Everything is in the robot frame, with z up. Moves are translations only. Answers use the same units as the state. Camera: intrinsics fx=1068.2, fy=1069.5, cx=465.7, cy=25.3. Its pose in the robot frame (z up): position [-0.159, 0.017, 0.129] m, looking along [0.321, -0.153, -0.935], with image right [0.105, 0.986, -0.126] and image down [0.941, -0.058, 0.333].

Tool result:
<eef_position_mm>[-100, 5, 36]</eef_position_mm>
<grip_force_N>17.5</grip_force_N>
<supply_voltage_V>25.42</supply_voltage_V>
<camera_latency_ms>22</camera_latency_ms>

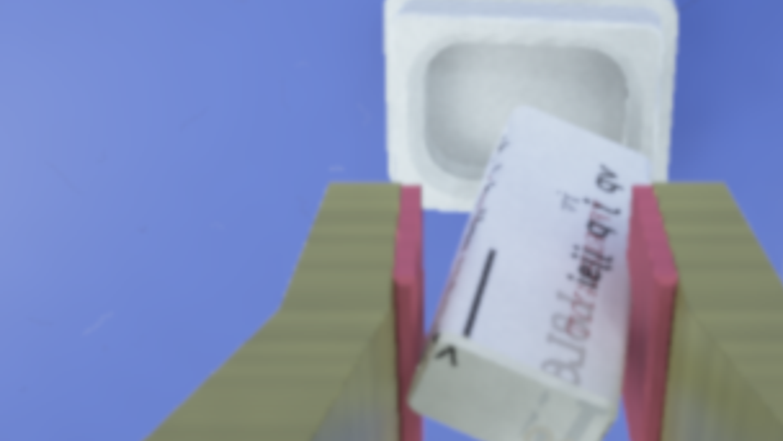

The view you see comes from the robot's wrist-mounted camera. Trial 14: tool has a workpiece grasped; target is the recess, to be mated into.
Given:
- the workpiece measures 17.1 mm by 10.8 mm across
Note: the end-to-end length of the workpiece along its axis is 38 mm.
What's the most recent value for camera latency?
22 ms
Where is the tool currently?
[-100, 5, 36]
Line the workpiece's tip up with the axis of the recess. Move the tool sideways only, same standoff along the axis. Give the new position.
[-103, -1, 36]
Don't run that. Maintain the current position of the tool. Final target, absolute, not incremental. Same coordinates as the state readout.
[-100, 5, 36]
